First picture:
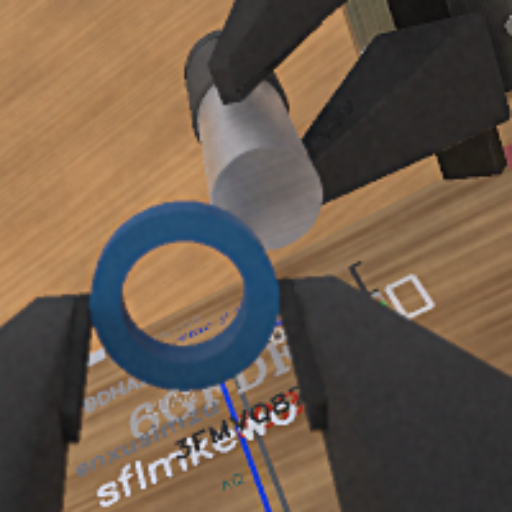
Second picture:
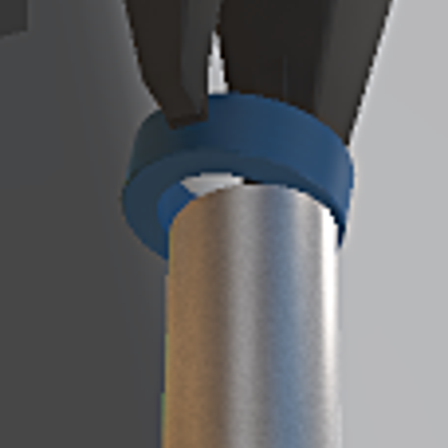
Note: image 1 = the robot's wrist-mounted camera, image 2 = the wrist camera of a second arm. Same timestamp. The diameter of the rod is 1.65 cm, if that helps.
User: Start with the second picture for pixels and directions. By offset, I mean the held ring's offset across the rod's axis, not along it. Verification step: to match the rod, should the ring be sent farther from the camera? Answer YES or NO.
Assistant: NO
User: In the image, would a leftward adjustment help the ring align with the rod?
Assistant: No
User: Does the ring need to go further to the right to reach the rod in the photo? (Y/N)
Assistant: Y
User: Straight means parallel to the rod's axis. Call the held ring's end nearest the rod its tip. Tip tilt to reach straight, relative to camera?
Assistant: 3.3° toward the camera.
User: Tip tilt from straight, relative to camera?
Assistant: 3.3° away from the camera.
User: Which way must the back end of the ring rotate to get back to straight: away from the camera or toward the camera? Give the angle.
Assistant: Away from the camera, 3.3°
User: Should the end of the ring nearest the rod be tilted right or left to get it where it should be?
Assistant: right
